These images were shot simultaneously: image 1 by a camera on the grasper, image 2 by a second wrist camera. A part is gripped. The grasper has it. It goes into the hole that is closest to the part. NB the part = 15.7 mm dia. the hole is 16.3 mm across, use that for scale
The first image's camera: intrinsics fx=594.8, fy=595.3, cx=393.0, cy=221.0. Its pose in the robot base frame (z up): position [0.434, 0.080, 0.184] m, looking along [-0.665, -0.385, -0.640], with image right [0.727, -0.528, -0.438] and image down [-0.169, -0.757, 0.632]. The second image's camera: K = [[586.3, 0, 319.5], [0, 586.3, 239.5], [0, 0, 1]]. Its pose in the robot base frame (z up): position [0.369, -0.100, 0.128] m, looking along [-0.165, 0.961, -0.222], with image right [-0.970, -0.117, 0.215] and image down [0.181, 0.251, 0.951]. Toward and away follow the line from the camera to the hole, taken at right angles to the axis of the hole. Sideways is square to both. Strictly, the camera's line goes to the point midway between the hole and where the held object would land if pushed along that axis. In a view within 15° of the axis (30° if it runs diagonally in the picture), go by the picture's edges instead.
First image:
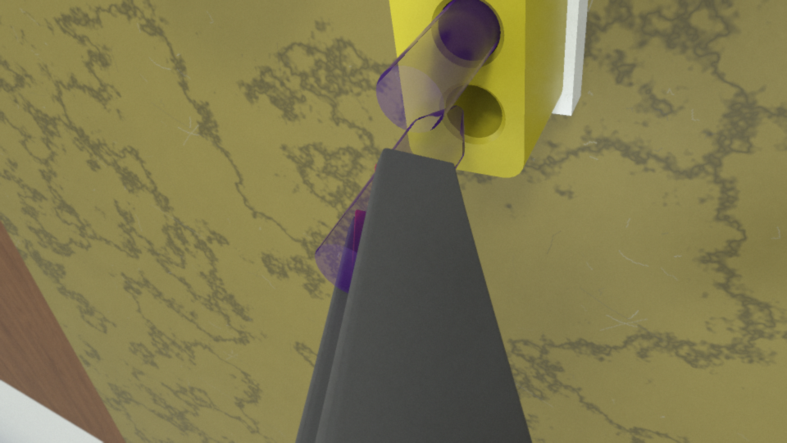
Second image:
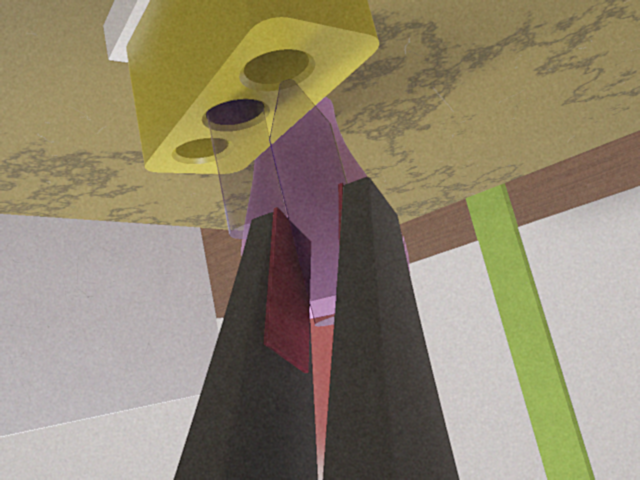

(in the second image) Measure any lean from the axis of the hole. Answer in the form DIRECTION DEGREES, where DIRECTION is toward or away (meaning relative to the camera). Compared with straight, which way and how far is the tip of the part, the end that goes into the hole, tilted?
away 2

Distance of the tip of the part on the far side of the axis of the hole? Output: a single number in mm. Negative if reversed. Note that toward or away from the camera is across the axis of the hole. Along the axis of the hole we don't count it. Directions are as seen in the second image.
+3

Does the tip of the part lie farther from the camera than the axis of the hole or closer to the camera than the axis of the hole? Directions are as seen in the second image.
Farther

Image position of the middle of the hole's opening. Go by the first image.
(471, 114)

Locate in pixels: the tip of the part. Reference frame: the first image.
(456, 111)

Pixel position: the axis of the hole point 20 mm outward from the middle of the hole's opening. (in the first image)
(442, 156)

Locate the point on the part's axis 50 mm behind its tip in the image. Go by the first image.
(370, 238)

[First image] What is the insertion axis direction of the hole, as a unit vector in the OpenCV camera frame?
[0.44, -0.63, 0.64]

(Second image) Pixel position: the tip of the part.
(287, 83)

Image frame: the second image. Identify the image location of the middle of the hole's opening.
(277, 71)

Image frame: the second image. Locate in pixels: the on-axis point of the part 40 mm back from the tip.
(326, 233)

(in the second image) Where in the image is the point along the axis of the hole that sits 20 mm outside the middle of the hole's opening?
(294, 146)

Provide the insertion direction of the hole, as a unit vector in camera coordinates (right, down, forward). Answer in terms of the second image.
[-0.22, -0.95, 0.22]

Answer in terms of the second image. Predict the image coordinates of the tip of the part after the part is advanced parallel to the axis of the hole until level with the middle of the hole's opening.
(285, 76)

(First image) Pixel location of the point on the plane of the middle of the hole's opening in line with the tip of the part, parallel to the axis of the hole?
(459, 107)
